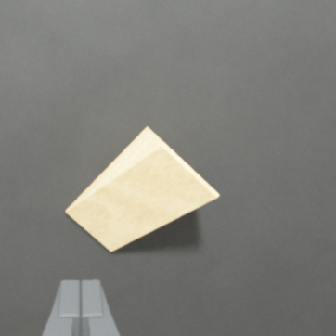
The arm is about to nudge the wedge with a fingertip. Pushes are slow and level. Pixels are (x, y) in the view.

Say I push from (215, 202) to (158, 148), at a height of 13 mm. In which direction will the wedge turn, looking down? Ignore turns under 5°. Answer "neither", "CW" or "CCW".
CCW
